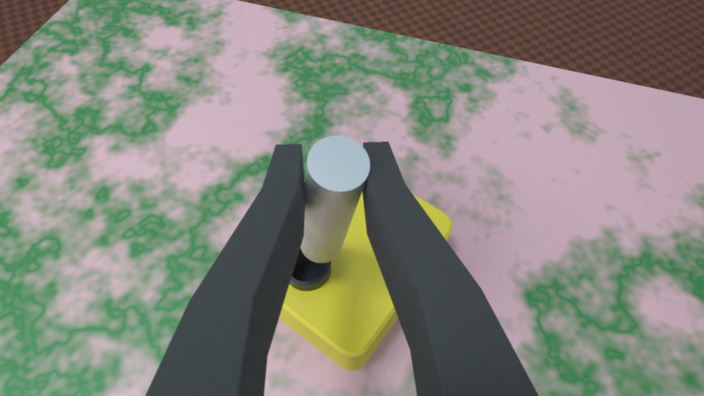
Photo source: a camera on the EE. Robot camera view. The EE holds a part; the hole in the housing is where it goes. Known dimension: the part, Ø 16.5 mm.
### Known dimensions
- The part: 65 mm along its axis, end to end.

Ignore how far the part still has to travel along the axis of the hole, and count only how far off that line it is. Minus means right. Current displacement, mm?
-6.8 mm
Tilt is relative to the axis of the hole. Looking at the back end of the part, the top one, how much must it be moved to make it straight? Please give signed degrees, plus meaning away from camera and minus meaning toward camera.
+8.6°
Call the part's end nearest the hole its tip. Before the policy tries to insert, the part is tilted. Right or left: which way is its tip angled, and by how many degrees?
Left, 5.4 degrees
